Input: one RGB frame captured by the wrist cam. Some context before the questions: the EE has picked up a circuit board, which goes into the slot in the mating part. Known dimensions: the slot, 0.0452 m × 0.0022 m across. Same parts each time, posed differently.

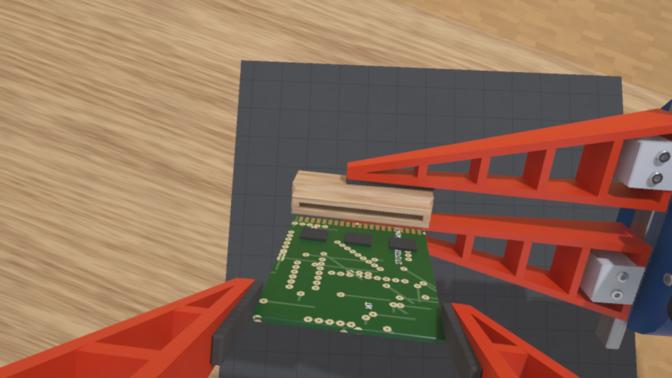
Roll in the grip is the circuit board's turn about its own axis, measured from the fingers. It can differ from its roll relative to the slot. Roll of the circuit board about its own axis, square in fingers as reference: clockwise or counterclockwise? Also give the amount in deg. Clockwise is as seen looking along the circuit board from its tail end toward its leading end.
0 deg
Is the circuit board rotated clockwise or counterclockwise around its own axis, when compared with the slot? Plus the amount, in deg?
0 deg
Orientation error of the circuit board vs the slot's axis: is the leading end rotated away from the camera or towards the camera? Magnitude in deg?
0 deg
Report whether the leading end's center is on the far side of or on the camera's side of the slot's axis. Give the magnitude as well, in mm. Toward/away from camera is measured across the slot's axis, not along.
0.0 mm
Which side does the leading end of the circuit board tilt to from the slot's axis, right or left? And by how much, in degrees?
0 deg
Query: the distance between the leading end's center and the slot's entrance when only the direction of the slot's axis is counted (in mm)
10.9

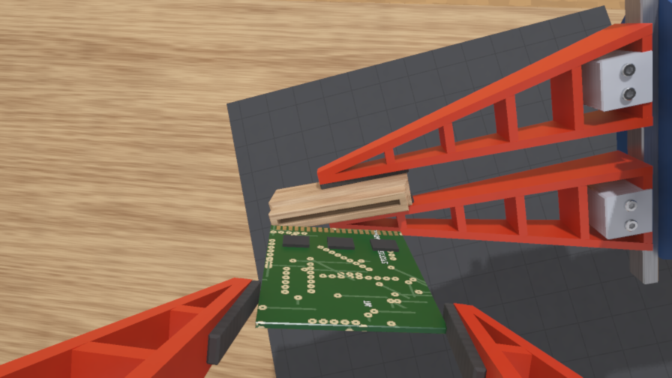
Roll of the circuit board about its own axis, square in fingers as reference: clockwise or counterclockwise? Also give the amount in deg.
0 deg
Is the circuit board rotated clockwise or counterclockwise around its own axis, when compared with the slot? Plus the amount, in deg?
17 deg clockwise
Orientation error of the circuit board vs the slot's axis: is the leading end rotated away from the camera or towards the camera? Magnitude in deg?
3 deg away
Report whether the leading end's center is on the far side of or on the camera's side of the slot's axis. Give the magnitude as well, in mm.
2.3 mm to the far side
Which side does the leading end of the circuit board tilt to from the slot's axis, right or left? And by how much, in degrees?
8 deg left
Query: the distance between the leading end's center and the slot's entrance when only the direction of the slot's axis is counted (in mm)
9.5

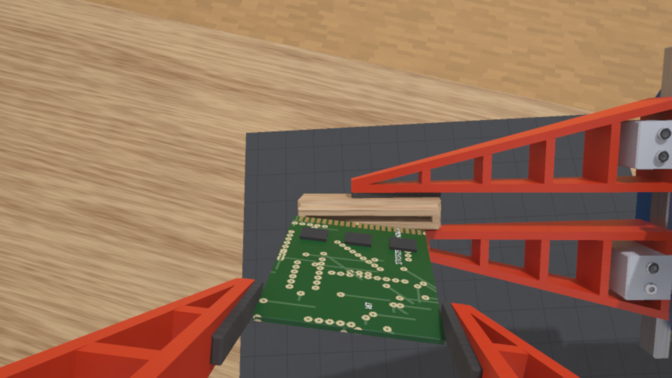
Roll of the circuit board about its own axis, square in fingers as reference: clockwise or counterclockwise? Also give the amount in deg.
0 deg
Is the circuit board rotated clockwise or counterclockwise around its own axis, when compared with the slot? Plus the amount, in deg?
7 deg clockwise
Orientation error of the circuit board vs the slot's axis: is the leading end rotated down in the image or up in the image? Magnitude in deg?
12 deg up
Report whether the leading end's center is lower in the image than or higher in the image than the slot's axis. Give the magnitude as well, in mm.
0.3 mm lower
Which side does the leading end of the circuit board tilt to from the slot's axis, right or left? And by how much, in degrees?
0 deg
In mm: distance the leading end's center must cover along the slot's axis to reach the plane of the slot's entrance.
Hard to tell from nearly end-on: roughly 1 to 19 mm. A look from the side would help.

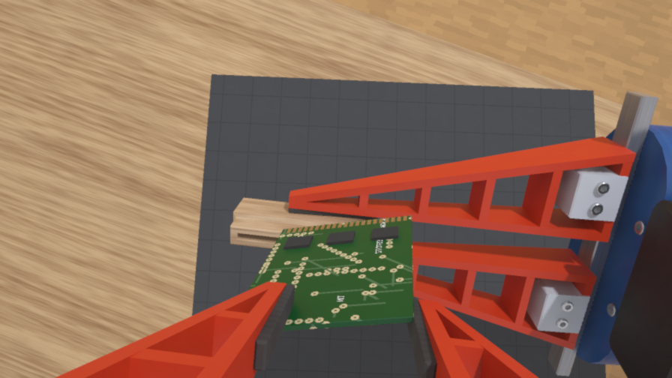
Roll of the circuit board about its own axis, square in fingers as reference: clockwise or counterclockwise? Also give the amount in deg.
15 deg counterclockwise
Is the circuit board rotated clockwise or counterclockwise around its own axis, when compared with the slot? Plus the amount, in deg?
15 deg counterclockwise
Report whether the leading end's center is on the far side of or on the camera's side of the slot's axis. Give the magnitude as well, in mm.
13.8 mm to the camera's side
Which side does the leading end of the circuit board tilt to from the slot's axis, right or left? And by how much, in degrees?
3 deg right
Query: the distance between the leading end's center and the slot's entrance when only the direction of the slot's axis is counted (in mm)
3.7

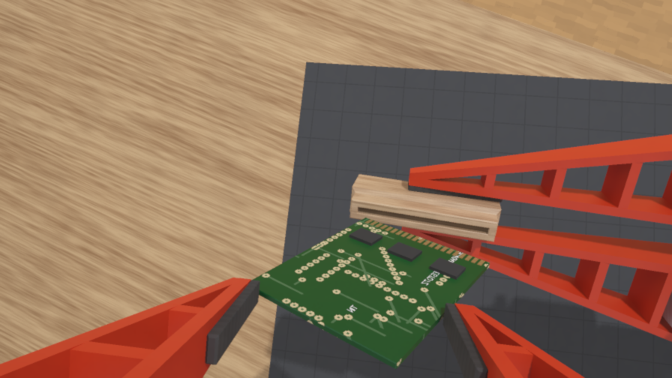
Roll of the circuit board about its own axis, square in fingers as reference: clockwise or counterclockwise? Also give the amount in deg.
0 deg
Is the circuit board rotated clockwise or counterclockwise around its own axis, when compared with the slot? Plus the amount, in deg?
0 deg
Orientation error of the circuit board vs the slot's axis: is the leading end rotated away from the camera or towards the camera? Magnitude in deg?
1 deg away
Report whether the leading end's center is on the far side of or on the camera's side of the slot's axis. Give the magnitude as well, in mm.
1.9 mm to the far side
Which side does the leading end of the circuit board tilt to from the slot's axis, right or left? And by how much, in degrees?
24 deg right
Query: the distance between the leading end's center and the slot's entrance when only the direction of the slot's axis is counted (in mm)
11.5

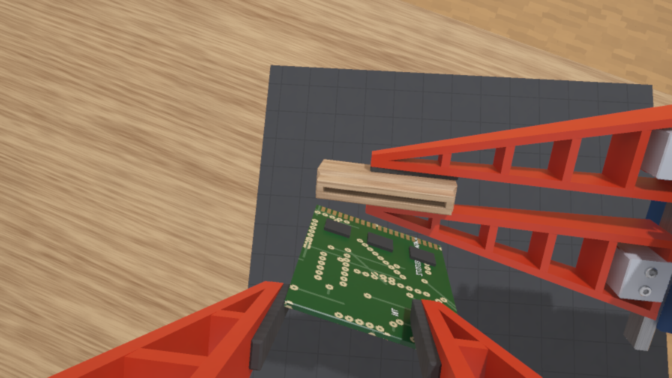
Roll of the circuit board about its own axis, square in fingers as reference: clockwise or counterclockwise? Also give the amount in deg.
13 deg clockwise
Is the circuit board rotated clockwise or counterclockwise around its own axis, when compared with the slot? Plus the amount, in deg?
13 deg clockwise
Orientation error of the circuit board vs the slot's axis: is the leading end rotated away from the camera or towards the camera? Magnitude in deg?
2 deg towards
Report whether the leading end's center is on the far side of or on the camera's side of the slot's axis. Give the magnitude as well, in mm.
5.3 mm to the far side
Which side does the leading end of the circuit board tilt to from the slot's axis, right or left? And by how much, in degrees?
3 deg left
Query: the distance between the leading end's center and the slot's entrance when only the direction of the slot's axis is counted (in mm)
15.5

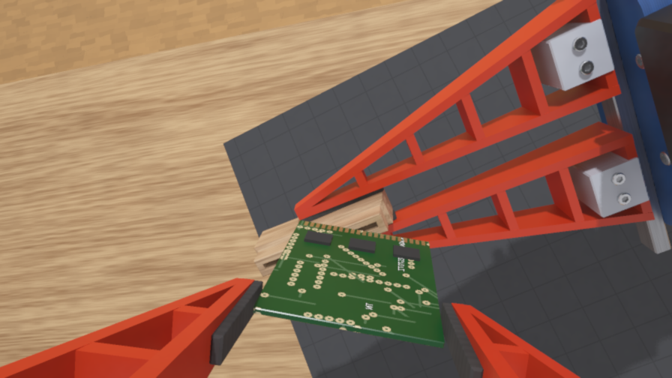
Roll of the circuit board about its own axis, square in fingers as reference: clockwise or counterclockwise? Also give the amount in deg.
3 deg clockwise
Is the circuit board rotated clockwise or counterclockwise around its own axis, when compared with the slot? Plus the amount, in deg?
32 deg clockwise
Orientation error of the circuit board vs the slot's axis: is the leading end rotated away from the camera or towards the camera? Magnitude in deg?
3 deg away
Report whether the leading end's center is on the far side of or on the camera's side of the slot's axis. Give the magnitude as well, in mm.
10.3 mm to the camera's side
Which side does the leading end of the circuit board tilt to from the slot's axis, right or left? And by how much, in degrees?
2 deg right
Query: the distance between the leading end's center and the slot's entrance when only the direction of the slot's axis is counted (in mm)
3.6

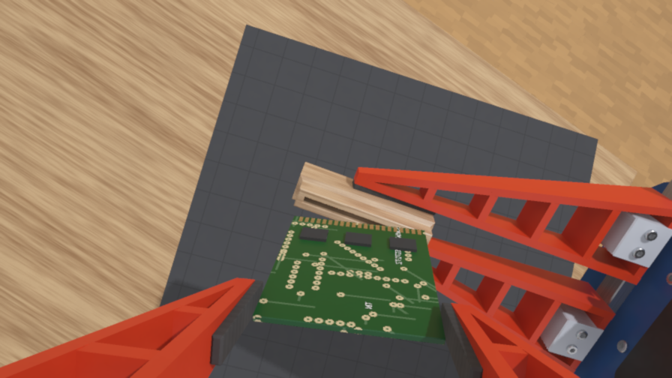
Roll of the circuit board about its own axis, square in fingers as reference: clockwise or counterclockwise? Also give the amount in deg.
0 deg
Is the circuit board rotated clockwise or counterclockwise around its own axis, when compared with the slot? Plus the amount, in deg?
15 deg counterclockwise
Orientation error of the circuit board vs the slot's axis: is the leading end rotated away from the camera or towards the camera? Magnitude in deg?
1 deg away
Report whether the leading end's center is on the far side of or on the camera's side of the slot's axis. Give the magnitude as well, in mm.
1.9 mm to the camera's side
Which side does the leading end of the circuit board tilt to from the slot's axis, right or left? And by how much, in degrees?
2 deg right
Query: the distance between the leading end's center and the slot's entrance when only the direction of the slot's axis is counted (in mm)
7.4
